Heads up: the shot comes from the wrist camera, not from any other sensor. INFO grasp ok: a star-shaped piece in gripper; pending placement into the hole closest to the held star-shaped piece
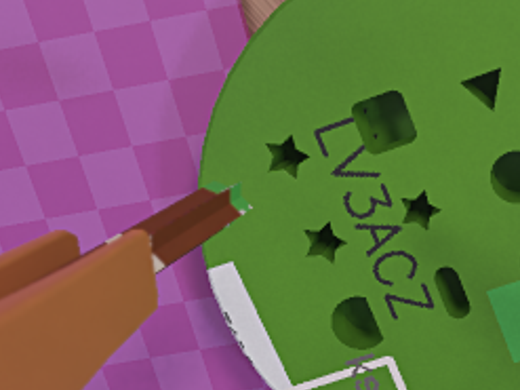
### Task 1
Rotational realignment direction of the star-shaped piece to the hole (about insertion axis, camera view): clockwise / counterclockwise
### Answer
counterclockwise
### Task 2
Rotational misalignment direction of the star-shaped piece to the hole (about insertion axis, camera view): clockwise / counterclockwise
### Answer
clockwise
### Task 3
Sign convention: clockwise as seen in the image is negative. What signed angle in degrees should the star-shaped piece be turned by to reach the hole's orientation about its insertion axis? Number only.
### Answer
19
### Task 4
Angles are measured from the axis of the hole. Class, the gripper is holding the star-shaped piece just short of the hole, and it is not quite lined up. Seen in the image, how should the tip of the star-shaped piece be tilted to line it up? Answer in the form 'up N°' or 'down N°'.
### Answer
down 3°
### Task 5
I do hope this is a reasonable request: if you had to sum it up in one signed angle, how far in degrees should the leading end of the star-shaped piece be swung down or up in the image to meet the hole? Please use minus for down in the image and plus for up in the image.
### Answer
-3°
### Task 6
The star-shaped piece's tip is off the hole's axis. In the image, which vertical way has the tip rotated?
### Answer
Up
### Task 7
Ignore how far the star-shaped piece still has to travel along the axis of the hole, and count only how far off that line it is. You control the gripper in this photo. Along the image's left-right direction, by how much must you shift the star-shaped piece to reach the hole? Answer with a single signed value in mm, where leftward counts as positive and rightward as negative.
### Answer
+0.8 mm
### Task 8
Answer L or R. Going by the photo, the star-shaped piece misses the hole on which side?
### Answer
R
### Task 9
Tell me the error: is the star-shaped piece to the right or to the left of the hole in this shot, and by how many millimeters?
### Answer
To the right, 0.8 millimeters
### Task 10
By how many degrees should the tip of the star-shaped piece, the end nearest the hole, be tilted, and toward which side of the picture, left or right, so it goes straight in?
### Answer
9° to the left
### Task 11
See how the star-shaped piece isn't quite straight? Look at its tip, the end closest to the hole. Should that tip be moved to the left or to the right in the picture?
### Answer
Left
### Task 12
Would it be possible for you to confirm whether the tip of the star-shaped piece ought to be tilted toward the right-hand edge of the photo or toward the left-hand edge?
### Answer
It ought to be tilted toward the left-hand edge.
